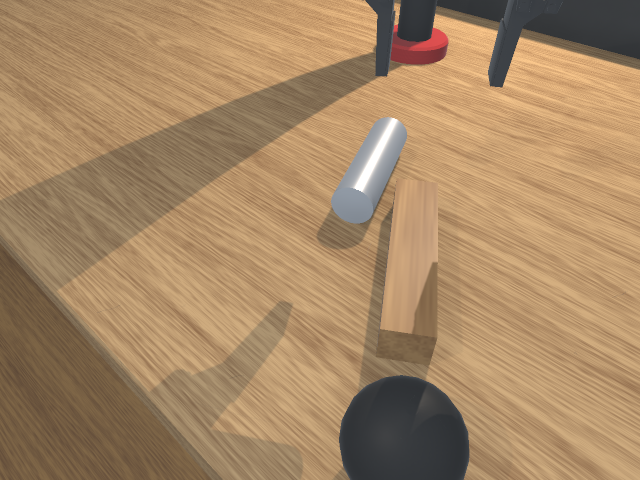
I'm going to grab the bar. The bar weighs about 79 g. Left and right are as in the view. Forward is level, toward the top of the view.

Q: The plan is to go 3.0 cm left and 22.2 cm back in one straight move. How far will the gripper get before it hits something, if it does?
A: All the way
